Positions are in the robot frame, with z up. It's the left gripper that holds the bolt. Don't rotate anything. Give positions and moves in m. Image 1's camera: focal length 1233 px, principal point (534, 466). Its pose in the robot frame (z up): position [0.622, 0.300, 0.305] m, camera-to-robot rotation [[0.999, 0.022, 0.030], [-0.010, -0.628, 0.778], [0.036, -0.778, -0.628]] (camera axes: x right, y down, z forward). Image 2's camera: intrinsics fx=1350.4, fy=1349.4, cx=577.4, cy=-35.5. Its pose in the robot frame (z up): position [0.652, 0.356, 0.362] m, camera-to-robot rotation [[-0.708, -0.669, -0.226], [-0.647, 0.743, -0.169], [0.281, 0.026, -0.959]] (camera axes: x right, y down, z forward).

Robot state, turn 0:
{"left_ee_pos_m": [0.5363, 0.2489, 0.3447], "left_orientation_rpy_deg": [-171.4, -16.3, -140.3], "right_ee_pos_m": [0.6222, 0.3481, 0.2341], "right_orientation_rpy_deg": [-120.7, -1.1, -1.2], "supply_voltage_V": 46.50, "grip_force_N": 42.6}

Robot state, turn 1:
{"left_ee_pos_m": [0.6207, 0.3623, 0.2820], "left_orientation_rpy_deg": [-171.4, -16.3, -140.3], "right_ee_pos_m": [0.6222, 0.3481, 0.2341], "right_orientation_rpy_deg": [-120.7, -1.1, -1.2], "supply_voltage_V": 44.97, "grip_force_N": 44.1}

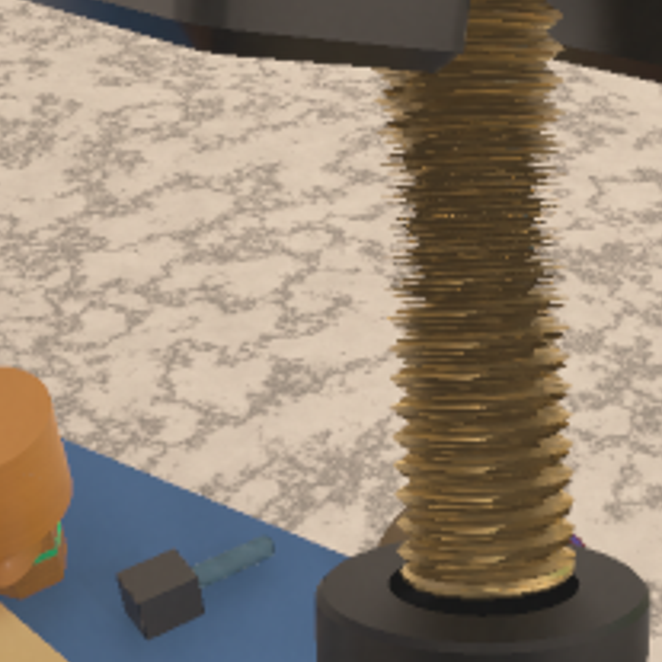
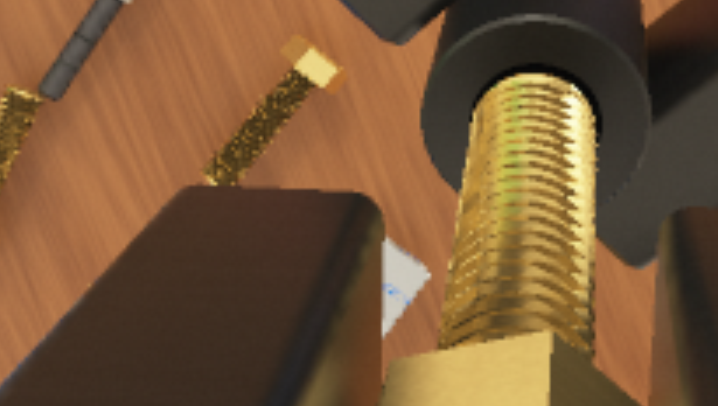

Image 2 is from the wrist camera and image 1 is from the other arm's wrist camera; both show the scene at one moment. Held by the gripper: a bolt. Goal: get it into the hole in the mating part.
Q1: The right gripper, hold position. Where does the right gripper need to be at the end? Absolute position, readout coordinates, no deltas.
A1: [0.6222, 0.3481, 0.2341]

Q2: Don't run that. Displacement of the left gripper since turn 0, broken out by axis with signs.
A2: [0.0844, 0.1134, -0.0627]

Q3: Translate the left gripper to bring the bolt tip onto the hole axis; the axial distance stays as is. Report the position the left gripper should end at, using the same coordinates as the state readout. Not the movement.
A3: [0.6205, 0.3624, 0.2820]
